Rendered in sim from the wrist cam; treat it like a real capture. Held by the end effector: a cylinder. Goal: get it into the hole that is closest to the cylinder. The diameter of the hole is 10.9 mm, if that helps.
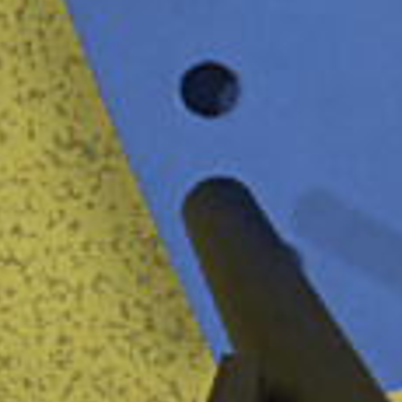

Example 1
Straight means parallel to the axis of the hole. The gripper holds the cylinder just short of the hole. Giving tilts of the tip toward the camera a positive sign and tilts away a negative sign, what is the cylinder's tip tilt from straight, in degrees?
-8°
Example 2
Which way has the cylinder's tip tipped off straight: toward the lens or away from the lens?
Away from the lens, by 8°.
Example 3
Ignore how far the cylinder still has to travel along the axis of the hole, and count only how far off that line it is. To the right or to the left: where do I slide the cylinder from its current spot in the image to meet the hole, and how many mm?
To the left, 4.2 mm
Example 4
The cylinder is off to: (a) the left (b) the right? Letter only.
b
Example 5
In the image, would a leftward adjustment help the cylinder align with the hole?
Yes
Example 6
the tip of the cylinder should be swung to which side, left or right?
right
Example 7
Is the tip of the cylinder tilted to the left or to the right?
The tip is tilted to the left.
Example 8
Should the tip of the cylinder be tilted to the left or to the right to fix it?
The tip should be tilted to the right.
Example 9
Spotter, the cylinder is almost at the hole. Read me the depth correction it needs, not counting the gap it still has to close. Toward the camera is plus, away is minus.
+2.8 mm
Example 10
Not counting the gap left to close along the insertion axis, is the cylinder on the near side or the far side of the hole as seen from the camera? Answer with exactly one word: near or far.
far
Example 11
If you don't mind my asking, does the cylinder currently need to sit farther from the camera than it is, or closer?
closer
